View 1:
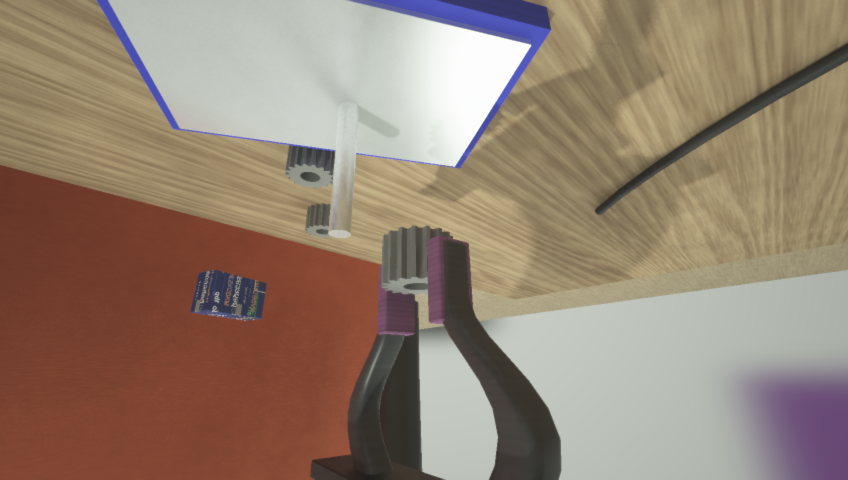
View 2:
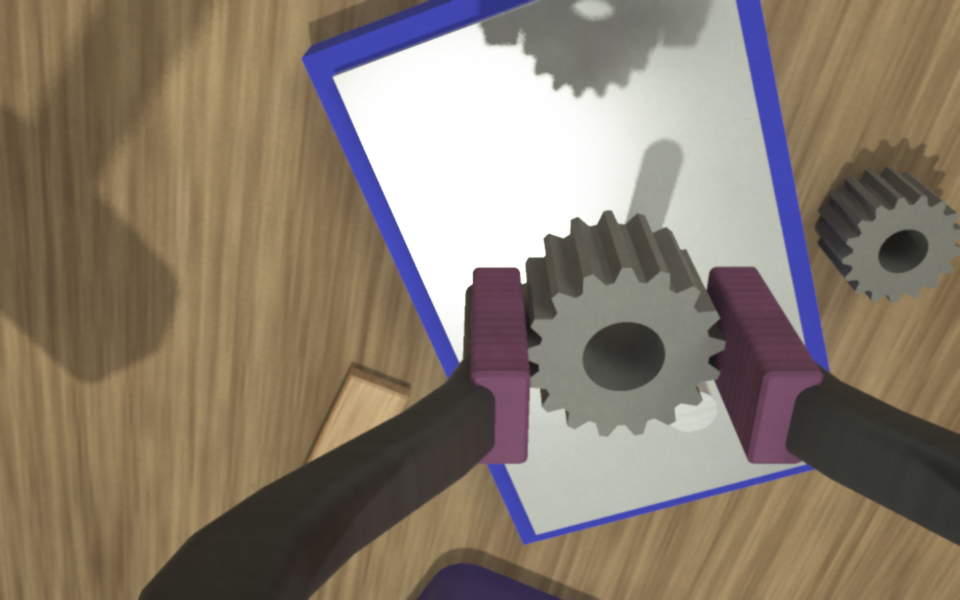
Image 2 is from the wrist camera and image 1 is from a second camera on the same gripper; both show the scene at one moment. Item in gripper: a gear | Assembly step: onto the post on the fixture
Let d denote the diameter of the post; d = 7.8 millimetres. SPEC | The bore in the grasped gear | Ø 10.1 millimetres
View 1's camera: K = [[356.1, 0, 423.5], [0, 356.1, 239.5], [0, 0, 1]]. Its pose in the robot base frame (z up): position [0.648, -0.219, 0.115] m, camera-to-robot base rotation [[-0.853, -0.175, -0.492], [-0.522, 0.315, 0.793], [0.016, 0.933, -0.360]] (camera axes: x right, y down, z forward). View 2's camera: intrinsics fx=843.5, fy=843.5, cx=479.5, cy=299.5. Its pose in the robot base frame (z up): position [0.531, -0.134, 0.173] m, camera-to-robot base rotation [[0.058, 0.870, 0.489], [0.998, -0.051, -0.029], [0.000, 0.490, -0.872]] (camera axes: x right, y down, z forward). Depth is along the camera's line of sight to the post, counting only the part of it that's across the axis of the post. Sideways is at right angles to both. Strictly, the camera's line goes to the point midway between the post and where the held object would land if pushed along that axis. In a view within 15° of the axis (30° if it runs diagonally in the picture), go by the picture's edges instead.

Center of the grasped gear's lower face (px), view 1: (418,239)
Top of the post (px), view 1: (339,234)
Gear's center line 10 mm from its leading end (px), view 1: (418,267)
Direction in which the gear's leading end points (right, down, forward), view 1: [-0.02, -0.93, 0.36]
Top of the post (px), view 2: (691,411)
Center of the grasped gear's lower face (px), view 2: (605,291)
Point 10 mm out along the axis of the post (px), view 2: (707,453)
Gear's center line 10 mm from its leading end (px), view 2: (616,328)
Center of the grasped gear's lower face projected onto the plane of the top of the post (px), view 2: (603,283)
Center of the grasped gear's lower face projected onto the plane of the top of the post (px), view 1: (417,233)
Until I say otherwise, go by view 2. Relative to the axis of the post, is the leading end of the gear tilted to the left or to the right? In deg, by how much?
0°
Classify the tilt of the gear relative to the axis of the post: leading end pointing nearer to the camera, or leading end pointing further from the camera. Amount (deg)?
0°
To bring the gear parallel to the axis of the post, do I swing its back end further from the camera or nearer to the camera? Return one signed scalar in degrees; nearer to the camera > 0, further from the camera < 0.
0
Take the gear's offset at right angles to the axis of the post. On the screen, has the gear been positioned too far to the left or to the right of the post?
It has been positioned too far to the left.
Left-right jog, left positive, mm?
-6.5 mm
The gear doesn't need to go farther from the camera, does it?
Yes, it does.
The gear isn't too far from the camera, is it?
No, it isn't.
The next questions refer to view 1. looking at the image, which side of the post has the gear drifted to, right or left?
right
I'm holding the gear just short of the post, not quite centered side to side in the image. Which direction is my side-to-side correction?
Leftward.
